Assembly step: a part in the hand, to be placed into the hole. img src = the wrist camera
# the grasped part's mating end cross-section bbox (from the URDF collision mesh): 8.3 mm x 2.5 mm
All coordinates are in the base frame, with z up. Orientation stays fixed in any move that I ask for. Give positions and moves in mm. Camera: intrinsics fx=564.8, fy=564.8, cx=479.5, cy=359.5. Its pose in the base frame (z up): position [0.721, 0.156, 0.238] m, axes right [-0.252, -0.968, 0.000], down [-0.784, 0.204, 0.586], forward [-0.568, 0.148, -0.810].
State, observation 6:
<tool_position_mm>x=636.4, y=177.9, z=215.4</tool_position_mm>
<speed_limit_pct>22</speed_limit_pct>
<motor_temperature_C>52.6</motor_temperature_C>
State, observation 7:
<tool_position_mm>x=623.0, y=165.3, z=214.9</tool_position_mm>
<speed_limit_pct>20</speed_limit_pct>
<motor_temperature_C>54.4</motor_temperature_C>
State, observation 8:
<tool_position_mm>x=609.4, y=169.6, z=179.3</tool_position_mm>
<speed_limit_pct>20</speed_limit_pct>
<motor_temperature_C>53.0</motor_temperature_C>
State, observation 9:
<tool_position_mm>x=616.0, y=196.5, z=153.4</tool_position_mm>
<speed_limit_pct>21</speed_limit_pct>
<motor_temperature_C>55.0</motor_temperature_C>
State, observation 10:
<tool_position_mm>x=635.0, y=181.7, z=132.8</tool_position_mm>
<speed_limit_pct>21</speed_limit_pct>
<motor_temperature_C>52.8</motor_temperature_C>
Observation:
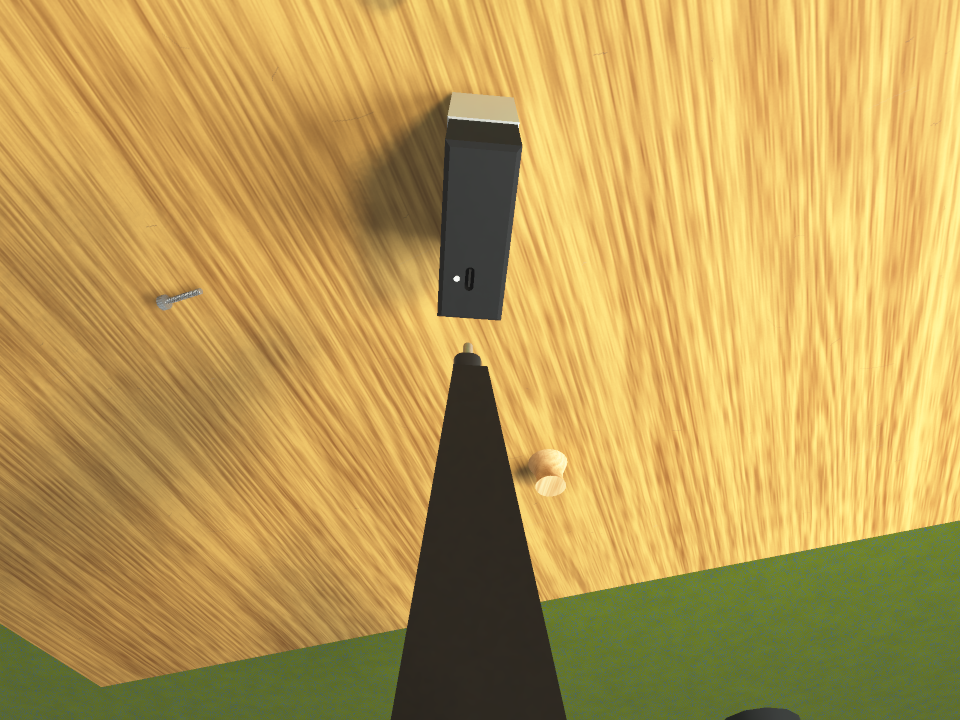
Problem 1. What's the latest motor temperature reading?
52.8 C
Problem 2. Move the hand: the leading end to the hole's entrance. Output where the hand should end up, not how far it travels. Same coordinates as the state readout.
x=634.9, y=181.7, z=89.0
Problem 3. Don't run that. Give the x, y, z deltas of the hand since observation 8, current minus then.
x=25.6, y=12.1, z=-46.5
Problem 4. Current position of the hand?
x=635.0, y=181.7, z=132.8
